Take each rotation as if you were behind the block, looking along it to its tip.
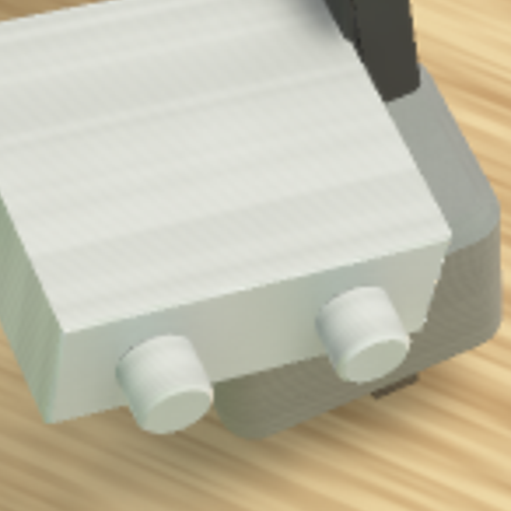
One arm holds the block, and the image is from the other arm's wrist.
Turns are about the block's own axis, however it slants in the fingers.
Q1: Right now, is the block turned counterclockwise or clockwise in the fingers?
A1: Counterclockwise

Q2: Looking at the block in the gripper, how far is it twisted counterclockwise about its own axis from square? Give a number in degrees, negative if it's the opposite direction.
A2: 16
